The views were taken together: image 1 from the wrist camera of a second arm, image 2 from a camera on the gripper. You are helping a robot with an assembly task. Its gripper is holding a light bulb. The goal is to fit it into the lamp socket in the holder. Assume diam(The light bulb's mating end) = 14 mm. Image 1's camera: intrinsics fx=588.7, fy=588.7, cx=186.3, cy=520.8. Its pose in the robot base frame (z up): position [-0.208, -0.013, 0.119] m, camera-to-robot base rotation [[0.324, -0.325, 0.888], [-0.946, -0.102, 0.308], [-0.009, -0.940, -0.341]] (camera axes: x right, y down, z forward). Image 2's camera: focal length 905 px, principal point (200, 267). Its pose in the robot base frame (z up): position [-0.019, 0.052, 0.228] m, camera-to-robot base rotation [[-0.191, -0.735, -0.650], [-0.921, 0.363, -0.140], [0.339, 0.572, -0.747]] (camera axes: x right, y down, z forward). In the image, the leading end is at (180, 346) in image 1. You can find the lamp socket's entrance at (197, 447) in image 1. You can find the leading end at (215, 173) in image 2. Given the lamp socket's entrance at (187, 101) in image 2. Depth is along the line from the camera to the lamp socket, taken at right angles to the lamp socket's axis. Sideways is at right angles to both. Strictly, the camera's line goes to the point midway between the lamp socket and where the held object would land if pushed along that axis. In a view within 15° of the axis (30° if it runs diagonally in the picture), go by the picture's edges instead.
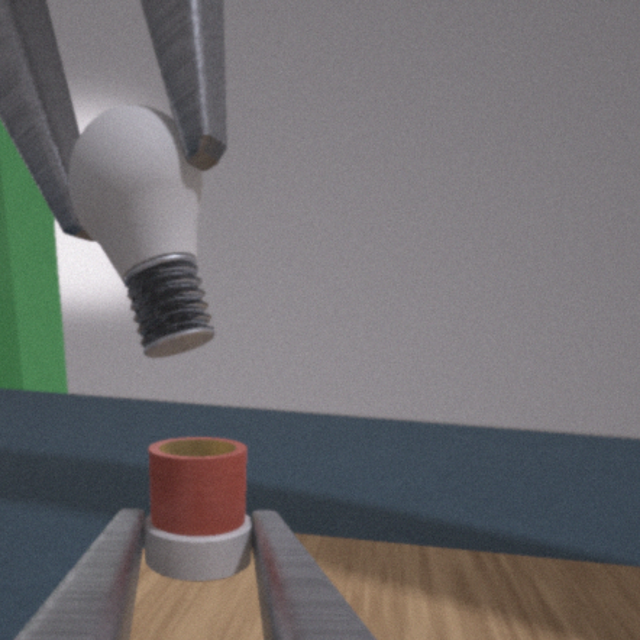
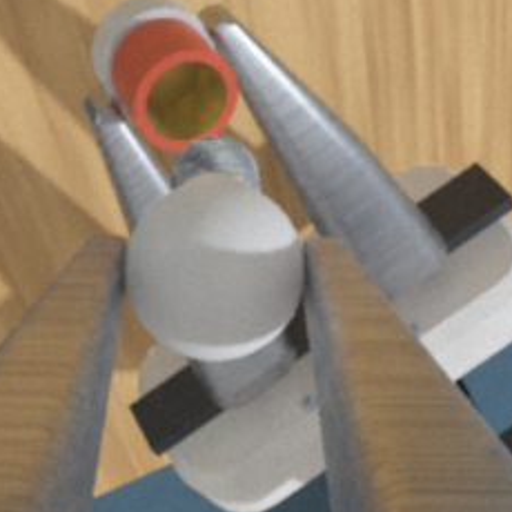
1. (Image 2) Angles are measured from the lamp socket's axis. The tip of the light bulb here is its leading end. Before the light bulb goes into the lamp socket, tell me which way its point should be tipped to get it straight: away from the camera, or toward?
Toward
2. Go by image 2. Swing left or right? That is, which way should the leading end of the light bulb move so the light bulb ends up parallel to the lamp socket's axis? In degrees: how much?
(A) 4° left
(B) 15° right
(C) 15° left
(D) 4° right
C
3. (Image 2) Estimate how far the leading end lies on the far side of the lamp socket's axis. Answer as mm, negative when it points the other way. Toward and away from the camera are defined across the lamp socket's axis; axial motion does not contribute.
+1.6
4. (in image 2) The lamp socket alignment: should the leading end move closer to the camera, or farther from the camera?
Closer
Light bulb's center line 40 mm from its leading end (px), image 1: (119, 124)
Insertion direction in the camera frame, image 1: [0.01, 0.94, 0.34]
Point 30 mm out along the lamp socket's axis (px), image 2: (252, 189)
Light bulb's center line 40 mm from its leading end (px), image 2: (213, 317)
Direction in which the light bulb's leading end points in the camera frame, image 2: [0.02, -0.53, 0.85]
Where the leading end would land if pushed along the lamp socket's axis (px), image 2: (177, 119)
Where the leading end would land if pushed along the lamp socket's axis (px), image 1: (181, 449)
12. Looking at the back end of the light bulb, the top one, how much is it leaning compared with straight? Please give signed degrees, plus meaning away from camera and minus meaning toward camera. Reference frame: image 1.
+16°
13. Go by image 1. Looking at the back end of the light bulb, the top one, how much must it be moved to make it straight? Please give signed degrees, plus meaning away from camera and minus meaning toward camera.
-16°
